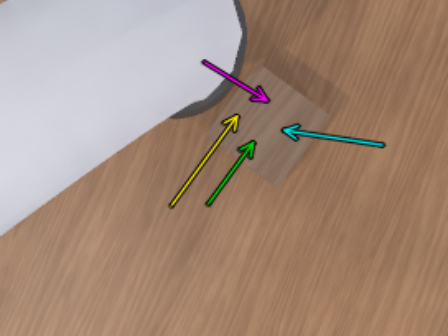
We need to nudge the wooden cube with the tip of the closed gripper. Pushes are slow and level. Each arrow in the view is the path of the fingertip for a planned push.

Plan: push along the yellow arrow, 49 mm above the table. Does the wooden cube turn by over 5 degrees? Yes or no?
Yes

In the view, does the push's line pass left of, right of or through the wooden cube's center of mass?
Left of it

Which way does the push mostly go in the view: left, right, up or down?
up

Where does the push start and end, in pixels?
From [171, 205] to [237, 116]
